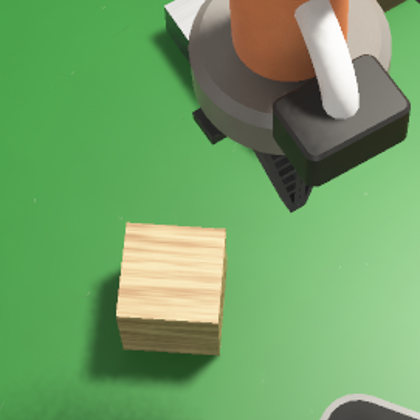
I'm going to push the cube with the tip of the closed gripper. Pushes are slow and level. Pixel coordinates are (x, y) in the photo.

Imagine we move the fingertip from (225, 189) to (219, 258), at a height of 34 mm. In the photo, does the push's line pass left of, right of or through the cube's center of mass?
Right of it

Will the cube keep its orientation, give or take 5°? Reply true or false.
false
